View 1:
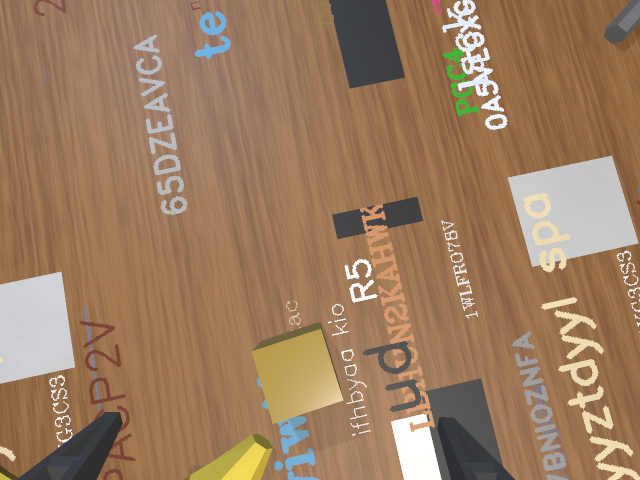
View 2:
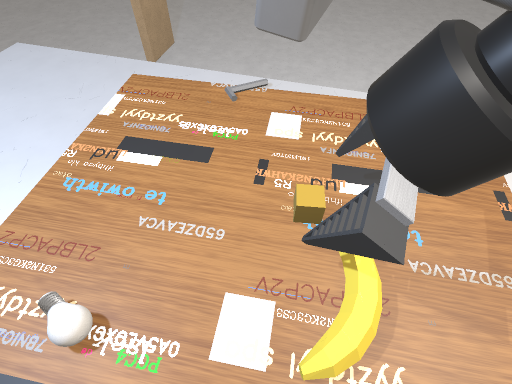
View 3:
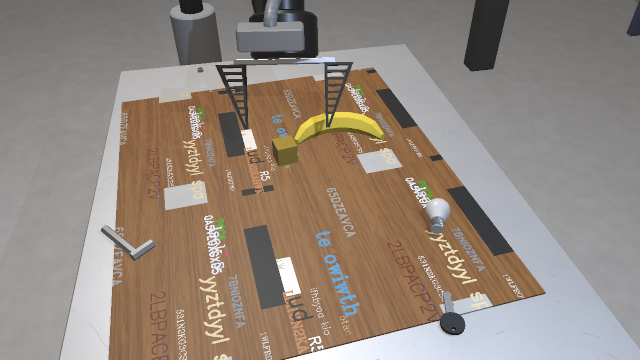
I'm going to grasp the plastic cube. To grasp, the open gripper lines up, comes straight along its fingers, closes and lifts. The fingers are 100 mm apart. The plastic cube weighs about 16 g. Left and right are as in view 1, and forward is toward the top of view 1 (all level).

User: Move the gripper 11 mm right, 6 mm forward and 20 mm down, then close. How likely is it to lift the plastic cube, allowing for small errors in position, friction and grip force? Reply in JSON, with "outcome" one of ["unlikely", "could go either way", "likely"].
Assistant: {"outcome": "likely"}
